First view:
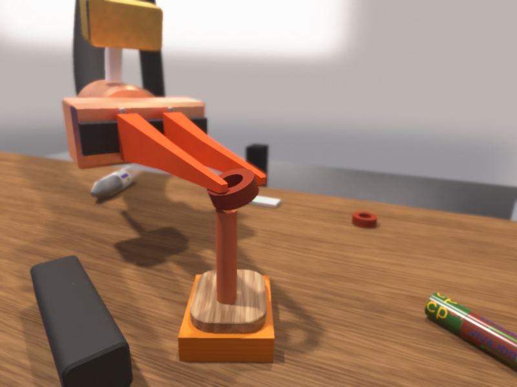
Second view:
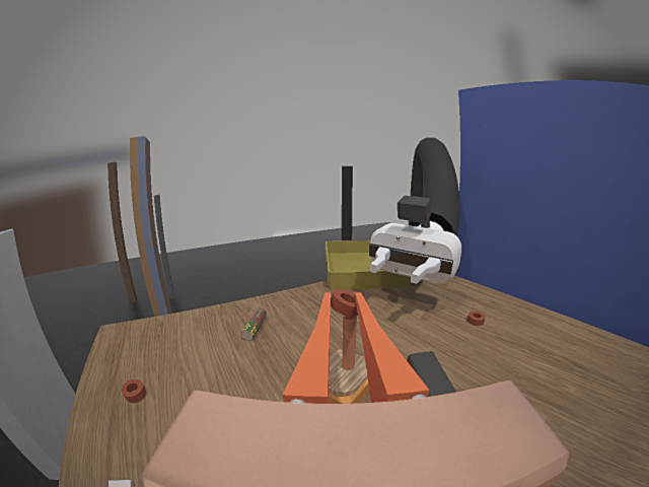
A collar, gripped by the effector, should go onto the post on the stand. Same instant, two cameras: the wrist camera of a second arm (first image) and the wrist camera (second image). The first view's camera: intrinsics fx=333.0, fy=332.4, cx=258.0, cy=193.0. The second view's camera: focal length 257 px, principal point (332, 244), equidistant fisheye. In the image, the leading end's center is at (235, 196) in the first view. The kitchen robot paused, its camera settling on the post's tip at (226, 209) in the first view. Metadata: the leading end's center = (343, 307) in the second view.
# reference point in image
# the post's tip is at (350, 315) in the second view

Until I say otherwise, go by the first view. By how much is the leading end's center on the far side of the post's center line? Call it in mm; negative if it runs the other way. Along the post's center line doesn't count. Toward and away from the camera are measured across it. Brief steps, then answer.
The first view: leading end at (235, 196), post at (226, 209)
The second view: leading end at (343, 307), post at (350, 315)
Let g be the gap along the axis, d the offset away from the first view's camera, and s the offset to the right in the first view
s ≈ 4.4 mm
In the first view it looks 6.2 mm out along the axis: 0.93 g + 0.36 d - 0.01 s = 6.2
In the second view it looks 5.7 mm out along the axis: 0.86 g - 0.45 d + 0.24 s = 5.7
Solving: g = 6.2 mm, d = 1.4 mm
Answer: 1.4
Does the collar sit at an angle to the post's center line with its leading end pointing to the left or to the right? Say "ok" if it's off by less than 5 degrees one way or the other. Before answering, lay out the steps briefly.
Leading end at (235, 196)
10 mm back along its center line: (229, 178)
If it were straight, that would be at (236, 175)
The difference has a component of 6.9 px to the left
At about 2.2 px/mm, that's 6.9 / 2.2 = 3.1 mm
Its top leans asin(3.1 / 10) = 18° that way, so its leading end points to the right
Answer: right
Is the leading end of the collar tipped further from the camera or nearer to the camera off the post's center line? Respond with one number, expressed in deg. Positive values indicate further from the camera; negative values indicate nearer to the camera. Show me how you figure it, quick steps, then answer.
Leading end at (235, 196)
10 mm back along its center line: (229, 178)
If it were straight, that would be at (236, 175)
The difference has a component of 1.1 px nearer to the camera
At about 0.58 px/mm, that's 1.1 / 0.58 = 1.9 mm
Its top leans asin(1.9 / 10) = 11° that way, so its leading end points further from the camera
Answer: 11
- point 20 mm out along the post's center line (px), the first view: (226, 167)
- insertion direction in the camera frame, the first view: [-0.03, 0.95, 0.31]
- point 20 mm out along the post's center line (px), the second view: (350, 290)
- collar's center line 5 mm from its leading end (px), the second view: (346, 301)
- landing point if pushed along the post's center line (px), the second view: (343, 315)
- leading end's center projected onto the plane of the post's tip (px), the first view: (235, 208)
